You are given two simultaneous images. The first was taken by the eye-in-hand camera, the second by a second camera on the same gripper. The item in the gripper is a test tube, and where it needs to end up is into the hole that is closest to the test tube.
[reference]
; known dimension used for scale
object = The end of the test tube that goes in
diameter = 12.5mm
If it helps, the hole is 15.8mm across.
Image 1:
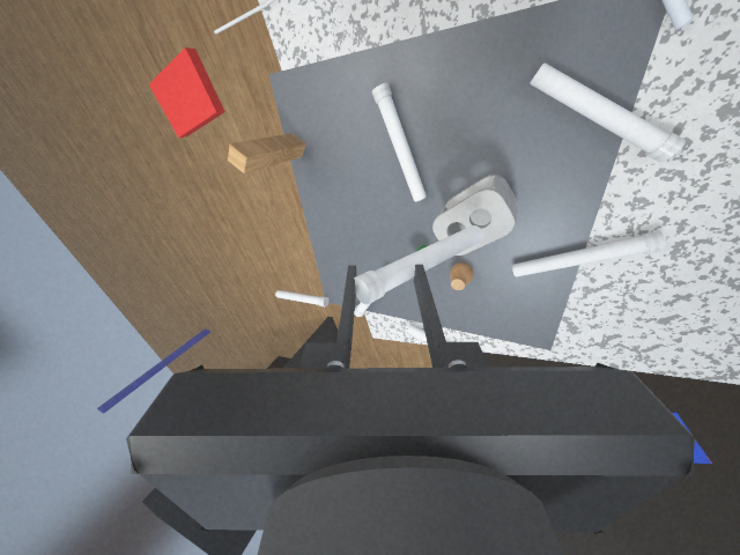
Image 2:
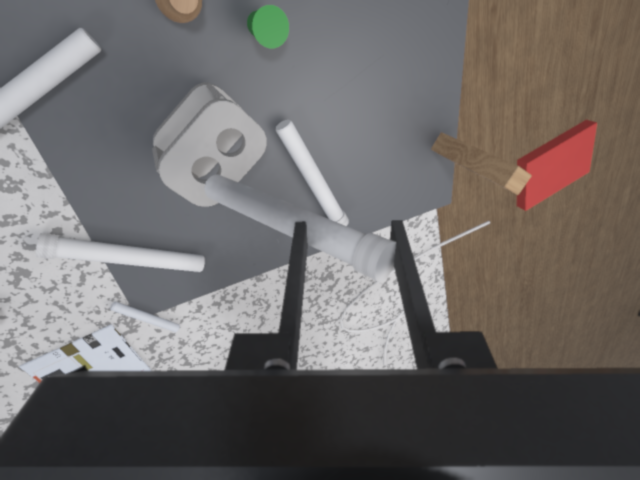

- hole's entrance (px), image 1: (480, 219)
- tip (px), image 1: (475, 234)
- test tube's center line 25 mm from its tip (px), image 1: (453, 245)
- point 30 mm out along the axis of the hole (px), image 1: (474, 234)
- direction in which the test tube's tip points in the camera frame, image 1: [0.78, -0.37, 0.51]
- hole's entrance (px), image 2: (206, 170)
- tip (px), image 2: (214, 186)
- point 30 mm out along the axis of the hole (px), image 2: (217, 192)
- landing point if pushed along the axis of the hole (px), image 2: (205, 168)
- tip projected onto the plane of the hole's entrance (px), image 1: (480, 220)
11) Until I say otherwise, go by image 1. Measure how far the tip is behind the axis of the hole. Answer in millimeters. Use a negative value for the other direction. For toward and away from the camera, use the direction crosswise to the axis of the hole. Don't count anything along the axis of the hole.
1.5
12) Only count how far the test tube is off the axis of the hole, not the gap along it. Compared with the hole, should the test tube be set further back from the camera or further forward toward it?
Further forward
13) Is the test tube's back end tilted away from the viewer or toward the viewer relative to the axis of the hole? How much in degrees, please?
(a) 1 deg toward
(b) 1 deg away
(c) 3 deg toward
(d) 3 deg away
d
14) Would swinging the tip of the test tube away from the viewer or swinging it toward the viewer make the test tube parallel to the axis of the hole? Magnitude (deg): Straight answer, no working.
away, 3 deg
